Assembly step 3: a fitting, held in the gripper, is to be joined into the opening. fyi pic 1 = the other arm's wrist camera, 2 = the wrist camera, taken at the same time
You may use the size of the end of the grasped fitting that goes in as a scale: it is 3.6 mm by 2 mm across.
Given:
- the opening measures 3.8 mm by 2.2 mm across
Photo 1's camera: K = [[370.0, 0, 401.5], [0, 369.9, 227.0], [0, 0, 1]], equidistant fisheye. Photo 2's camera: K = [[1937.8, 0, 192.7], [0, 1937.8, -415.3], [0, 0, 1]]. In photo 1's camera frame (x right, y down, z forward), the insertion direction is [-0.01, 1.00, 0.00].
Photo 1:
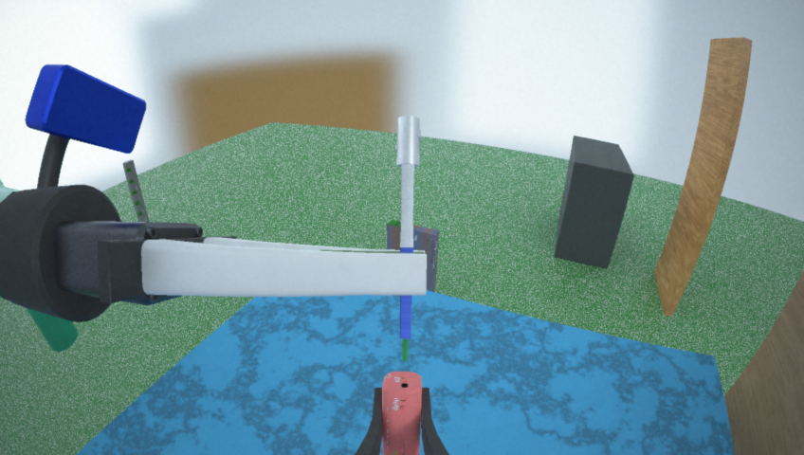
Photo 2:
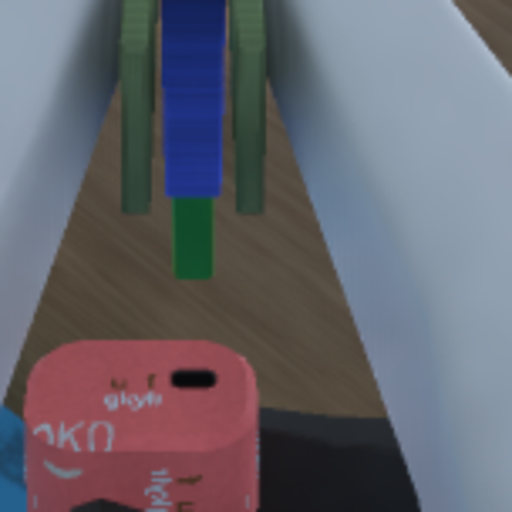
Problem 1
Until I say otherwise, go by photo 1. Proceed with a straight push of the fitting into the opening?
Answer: Yes. It's lined up and straight, so guide it straight in.
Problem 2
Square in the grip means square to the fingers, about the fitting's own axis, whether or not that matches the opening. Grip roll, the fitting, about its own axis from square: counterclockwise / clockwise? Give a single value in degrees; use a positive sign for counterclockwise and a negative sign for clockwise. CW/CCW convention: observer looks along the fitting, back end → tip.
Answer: 0.0
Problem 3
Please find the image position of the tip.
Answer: (405, 358)
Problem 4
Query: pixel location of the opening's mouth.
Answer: (404, 385)
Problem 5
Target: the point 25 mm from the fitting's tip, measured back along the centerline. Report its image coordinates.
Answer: (406, 292)
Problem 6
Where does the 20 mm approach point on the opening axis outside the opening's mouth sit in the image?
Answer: (405, 335)
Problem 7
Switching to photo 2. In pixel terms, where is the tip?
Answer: (193, 272)
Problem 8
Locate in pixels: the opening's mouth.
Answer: (193, 378)
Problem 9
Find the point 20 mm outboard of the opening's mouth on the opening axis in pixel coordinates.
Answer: (193, 178)
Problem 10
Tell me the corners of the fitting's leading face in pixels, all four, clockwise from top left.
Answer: (172, 266), (213, 266), (213, 279), (172, 279)
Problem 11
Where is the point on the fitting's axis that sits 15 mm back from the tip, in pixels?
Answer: (193, 119)
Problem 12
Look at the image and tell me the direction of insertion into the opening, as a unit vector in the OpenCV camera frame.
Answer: [0.00, 0.97, 0.25]
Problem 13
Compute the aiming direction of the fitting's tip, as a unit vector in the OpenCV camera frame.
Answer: [0.00, 0.97, 0.25]
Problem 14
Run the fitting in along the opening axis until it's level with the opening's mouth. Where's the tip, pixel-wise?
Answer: (193, 378)
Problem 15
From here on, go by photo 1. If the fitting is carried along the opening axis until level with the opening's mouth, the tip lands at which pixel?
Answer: (404, 385)
